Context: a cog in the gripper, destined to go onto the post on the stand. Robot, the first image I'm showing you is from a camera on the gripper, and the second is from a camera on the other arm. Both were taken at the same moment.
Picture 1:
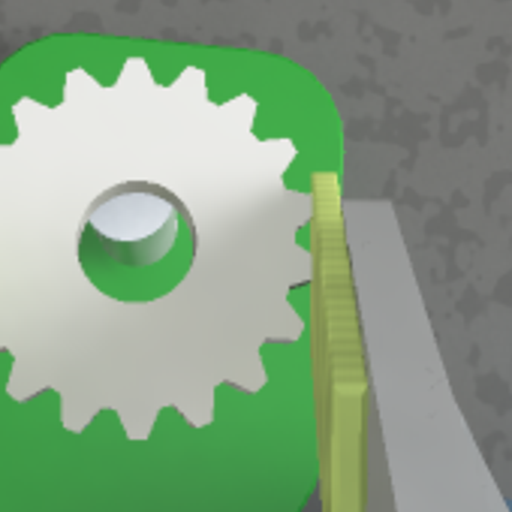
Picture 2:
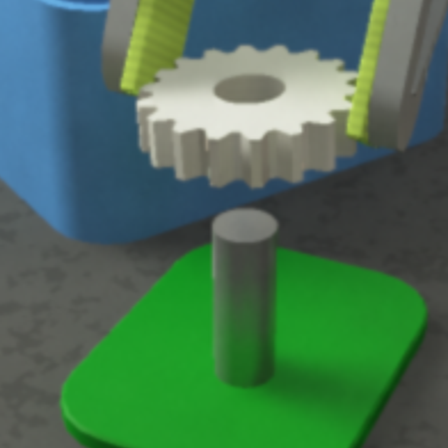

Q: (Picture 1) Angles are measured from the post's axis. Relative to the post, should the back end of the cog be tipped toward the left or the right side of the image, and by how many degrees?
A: Toward the left side, 3 degrees

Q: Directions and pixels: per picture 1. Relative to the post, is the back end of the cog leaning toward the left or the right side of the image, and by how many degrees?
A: Toward the right side, 3 degrees

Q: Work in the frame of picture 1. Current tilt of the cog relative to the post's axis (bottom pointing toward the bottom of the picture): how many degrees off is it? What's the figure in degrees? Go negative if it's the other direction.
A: 0

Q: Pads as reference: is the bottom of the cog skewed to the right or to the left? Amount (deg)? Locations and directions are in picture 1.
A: 5 degrees left

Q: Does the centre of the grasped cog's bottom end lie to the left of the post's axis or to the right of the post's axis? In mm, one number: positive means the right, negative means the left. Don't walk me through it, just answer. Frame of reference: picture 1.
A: +1

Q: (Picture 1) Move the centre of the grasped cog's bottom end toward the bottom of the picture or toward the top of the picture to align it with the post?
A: up

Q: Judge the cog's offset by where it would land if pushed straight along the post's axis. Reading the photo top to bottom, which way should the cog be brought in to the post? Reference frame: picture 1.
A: Toward the top
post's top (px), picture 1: (128, 193)
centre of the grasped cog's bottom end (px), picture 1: (135, 250)
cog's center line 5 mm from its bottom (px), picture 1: (136, 243)
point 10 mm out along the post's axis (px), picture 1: (123, 177)
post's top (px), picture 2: (244, 225)
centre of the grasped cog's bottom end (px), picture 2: (251, 134)
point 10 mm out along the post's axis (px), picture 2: (244, 164)
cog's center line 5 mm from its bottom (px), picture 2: (250, 103)
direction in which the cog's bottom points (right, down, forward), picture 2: [0.05, 0.89, 0.45]
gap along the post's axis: 11 mm
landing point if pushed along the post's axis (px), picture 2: (251, 201)
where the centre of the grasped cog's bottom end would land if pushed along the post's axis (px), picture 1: (140, 263)

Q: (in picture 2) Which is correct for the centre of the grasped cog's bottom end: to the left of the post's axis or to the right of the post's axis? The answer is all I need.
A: right

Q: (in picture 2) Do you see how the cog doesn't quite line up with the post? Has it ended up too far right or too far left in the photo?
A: It's ended up too far right.

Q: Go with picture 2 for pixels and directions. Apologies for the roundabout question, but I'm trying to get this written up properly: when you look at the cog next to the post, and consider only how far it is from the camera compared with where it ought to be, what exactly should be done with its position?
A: Move it closer to the camera

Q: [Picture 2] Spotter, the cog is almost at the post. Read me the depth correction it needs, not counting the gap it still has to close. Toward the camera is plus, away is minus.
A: +7 mm
